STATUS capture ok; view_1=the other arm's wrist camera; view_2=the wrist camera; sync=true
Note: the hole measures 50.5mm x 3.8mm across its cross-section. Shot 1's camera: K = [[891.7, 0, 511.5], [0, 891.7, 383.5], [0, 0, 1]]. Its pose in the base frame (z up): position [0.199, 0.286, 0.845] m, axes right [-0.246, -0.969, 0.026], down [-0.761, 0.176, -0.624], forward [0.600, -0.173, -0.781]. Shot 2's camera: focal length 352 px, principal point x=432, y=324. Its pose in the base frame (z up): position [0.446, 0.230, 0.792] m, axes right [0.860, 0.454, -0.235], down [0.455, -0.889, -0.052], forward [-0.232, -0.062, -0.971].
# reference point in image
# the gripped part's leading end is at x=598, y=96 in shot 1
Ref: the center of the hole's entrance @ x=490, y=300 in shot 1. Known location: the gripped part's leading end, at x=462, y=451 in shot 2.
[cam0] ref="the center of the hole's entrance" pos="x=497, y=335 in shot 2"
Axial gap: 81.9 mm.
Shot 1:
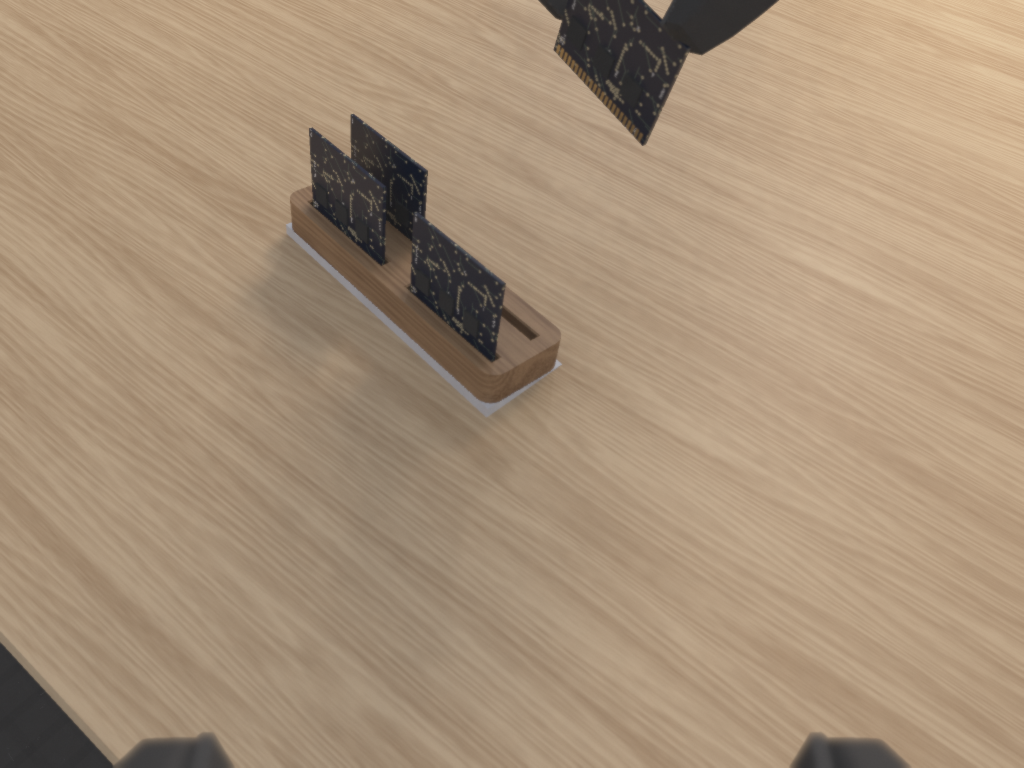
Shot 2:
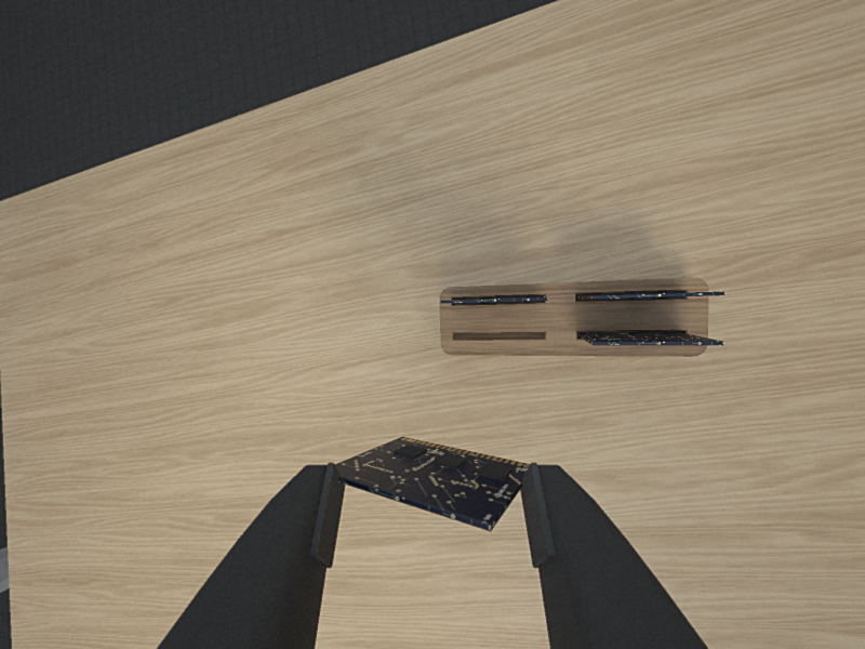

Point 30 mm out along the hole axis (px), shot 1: x=498, y=239
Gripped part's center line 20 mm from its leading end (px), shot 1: x=615, y=50
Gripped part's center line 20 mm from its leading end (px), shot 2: x=434, y=469
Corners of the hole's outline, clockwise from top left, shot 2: x=452, y=332, x=545, y=332, x=545, y=339, x=452, y=339
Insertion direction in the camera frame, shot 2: [0.23, -0.07, 0.97]
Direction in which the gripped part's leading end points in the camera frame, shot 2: [0.47, 0.05, 0.88]
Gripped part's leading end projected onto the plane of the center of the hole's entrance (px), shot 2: x=484, y=390
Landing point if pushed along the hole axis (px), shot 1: x=560, y=282
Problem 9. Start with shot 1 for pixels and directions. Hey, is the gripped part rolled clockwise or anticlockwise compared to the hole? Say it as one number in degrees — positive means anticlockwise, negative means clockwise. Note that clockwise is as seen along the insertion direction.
-3
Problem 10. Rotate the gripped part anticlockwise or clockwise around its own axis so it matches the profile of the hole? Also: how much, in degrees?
3 deg anticlockwise
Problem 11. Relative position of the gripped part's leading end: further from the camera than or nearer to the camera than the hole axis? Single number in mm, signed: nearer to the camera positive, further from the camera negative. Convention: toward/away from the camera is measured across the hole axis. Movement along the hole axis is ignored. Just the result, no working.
-18.3
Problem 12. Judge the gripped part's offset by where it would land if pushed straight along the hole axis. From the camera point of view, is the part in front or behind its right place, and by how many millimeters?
Behind, 18.3 mm
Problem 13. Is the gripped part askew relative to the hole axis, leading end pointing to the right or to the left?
Left
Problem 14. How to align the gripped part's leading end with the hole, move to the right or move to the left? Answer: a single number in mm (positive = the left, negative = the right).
26.3
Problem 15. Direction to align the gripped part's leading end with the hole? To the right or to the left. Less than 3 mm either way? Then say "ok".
Left
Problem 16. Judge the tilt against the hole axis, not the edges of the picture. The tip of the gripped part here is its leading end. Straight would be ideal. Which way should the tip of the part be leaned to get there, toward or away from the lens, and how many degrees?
Toward the lens, 15°
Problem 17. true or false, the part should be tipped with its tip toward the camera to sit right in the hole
true
